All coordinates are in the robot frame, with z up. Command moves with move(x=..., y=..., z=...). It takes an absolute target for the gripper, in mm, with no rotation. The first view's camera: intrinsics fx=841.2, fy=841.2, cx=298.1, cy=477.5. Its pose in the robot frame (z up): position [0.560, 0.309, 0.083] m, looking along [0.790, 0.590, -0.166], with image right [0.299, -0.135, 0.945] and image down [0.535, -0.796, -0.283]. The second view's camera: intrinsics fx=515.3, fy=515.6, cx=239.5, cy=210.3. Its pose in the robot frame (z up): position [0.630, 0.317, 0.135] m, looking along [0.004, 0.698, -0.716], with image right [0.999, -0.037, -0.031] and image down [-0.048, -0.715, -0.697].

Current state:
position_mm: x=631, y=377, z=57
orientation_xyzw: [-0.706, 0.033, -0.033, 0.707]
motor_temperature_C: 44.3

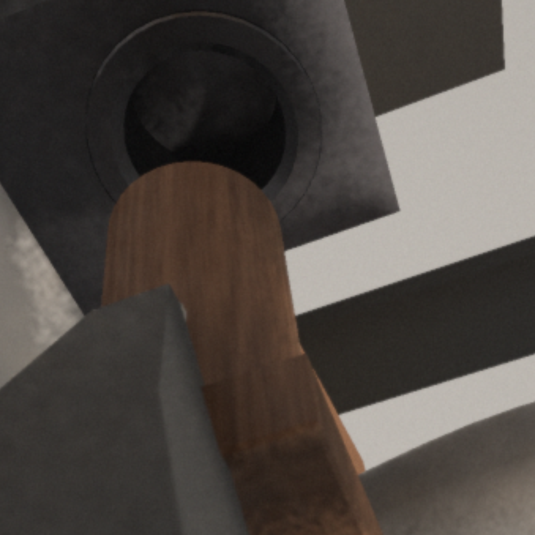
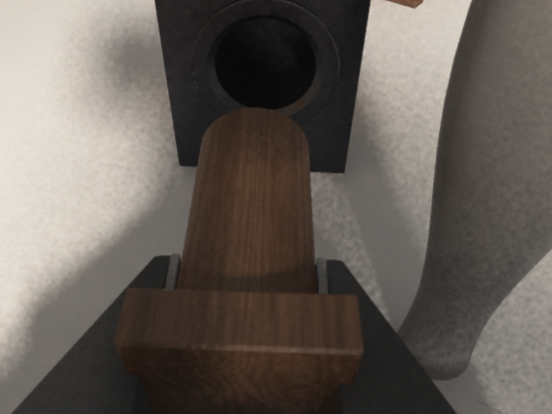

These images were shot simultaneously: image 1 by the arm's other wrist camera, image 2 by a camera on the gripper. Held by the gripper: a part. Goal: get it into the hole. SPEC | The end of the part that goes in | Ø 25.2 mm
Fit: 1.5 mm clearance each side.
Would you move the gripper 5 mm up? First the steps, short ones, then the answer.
Now at x=631, y=377, z=57
Move by x=0, y=0, z=5
x: 631 + 0 = 631
y: 377 + 0 = 377
z: 57 + 5 = 62
Final answer: move(x=631, y=377, z=62)
